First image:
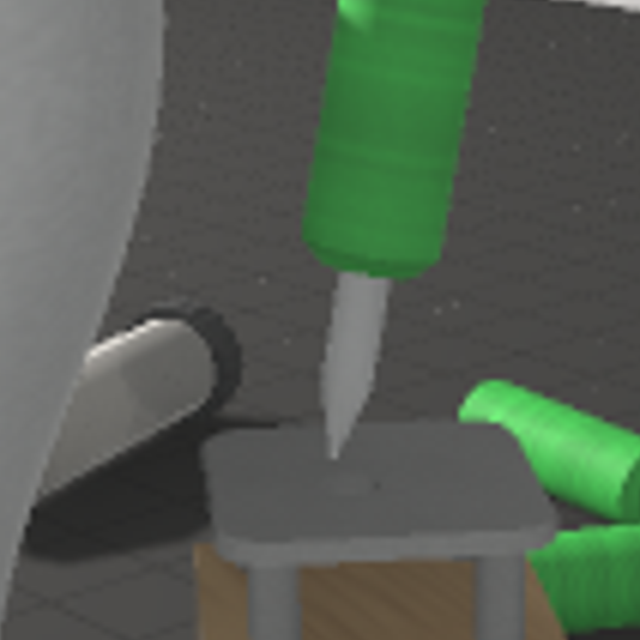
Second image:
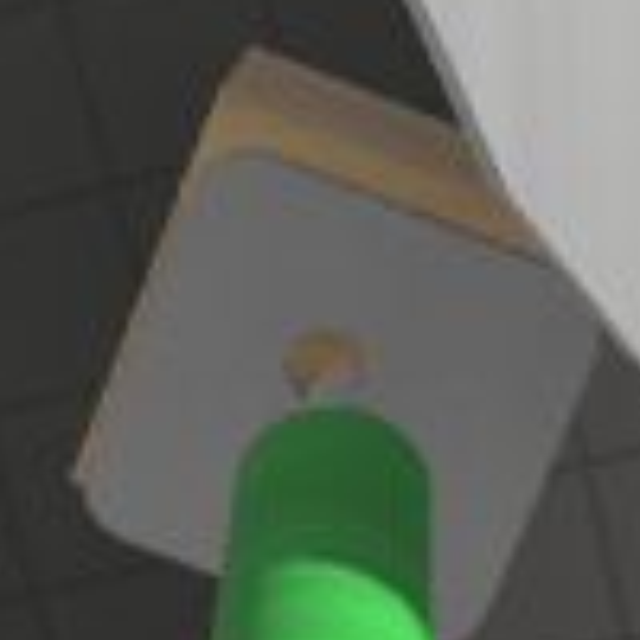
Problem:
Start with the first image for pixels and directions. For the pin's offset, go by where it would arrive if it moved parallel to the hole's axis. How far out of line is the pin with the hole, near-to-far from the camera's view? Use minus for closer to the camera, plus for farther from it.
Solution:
+0.8 mm
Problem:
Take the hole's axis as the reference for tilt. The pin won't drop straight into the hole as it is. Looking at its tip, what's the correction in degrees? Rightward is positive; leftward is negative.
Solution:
+10°
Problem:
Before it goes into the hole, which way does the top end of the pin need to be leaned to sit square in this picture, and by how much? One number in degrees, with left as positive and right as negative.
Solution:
10°
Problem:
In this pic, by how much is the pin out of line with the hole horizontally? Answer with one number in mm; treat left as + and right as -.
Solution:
+1.4 mm
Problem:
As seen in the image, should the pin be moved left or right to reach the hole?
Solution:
Right
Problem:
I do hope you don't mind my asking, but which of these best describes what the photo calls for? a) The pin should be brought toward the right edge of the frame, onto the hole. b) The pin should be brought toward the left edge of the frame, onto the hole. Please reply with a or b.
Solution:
a
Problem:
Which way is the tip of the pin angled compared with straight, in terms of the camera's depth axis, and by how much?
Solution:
Toward the camera, 6°
